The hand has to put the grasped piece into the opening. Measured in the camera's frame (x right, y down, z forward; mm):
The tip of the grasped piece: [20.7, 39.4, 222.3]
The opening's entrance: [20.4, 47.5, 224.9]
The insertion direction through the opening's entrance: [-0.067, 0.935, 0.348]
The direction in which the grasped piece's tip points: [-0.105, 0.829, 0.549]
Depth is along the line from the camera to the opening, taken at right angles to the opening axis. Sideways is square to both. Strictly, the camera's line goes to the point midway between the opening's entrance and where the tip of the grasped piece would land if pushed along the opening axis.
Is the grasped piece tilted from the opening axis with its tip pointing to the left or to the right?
left
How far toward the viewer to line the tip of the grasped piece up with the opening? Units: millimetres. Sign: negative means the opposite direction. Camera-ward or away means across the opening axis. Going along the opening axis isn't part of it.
0.3
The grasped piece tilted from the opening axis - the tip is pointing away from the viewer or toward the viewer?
away
